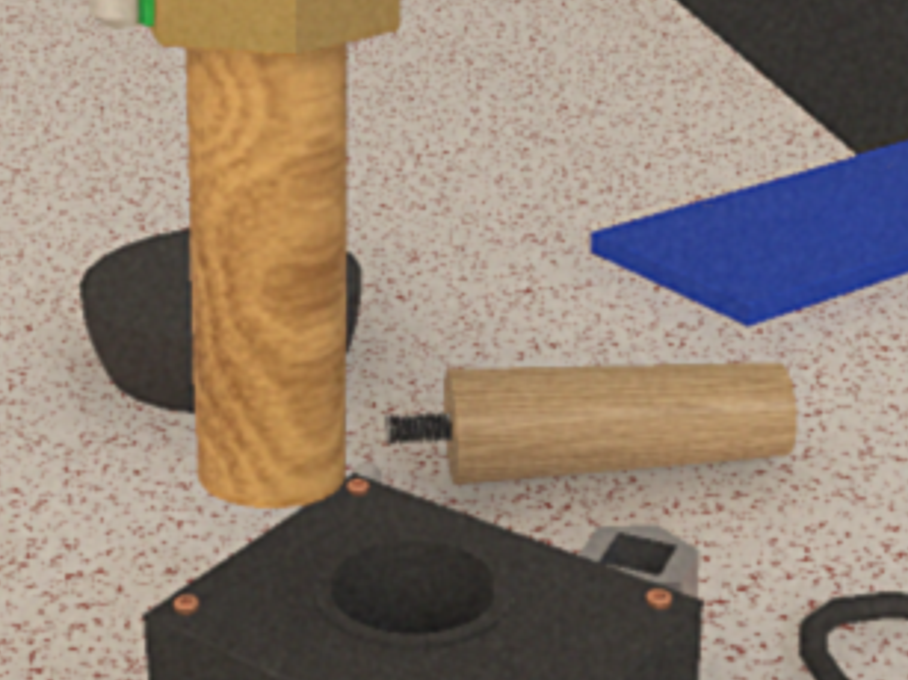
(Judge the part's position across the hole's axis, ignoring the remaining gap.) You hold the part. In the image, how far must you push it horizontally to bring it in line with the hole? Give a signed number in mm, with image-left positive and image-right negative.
-24.1 mm

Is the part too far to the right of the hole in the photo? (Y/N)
N

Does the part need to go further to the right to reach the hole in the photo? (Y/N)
Y

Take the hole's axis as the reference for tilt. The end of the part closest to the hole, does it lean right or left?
It leans left.

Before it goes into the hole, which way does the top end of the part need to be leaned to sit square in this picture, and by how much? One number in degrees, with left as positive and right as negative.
1.9°

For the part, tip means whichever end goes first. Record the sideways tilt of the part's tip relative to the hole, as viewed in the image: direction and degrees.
Left, 1.9°

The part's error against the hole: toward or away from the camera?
Away
